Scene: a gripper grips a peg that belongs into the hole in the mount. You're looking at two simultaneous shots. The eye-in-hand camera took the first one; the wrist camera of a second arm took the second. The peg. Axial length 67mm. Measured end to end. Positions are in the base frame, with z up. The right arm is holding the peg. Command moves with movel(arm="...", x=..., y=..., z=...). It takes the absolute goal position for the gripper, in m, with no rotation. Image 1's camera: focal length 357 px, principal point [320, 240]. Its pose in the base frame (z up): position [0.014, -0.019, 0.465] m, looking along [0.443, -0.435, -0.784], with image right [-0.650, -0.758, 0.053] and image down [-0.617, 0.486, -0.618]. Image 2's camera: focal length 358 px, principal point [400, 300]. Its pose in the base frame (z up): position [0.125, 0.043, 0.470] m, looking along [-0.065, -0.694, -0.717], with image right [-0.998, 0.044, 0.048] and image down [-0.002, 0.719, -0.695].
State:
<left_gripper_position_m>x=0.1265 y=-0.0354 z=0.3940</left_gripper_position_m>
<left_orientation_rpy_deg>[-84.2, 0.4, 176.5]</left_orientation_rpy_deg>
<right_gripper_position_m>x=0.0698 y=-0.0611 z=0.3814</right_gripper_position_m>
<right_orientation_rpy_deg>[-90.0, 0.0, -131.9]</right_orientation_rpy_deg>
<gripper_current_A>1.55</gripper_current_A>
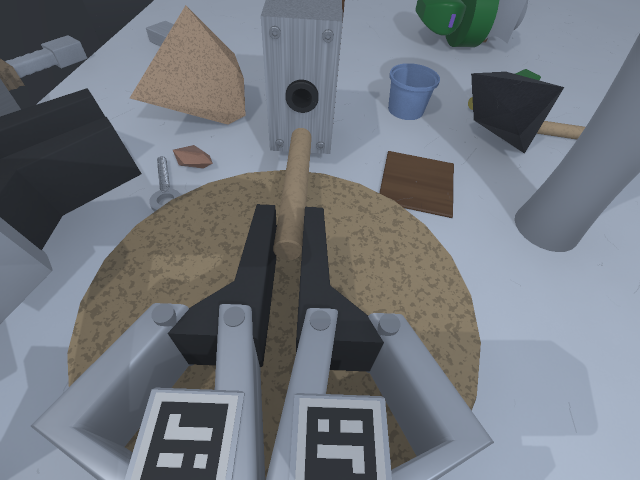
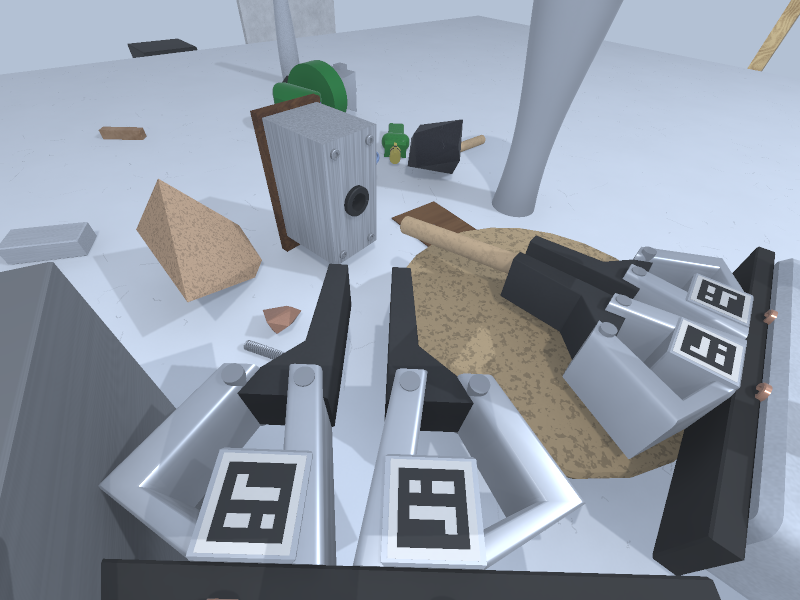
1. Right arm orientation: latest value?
[-90.0, 0.0, -131.9]
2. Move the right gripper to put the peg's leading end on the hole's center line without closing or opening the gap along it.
movel(arm="right", x=0.0707, y=-0.0601, z=0.3819)
